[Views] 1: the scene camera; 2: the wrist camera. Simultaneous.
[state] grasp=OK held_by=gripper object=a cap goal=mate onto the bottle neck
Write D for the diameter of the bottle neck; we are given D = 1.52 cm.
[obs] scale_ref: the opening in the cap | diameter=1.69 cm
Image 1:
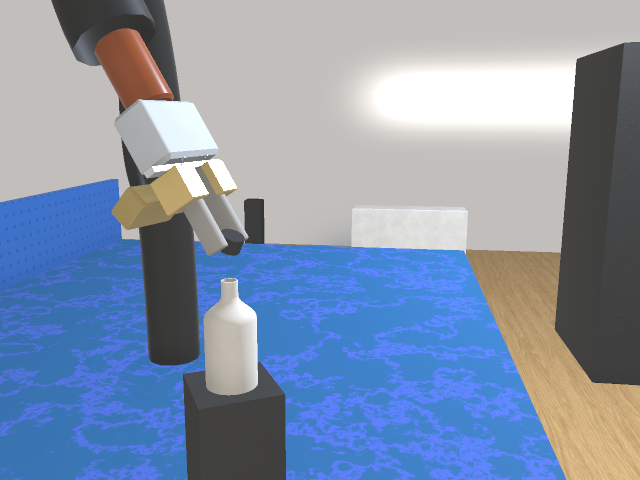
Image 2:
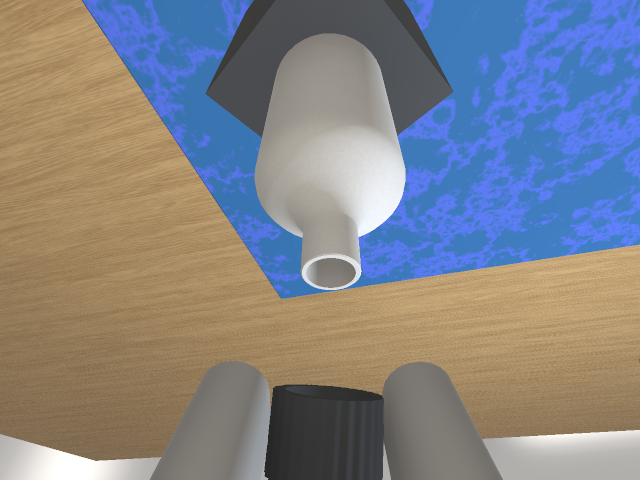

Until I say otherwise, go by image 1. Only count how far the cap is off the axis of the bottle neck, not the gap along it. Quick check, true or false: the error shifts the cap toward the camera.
True
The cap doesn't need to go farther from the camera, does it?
Yes, it does.
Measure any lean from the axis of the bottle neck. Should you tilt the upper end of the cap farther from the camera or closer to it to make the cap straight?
farther
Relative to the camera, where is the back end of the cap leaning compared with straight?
Toward the camera
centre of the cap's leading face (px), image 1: (228,248)
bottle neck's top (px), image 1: (229,280)
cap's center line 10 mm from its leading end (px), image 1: (231,239)
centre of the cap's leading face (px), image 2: (328,391)
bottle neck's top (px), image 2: (330,273)
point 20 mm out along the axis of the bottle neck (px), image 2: (331,349)
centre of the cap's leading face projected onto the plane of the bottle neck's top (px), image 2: (327,273)
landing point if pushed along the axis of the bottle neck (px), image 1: (228,280)
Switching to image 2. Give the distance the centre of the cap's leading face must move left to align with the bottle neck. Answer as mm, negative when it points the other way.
-0.7
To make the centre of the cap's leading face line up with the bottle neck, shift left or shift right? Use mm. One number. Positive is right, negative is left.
+0.7
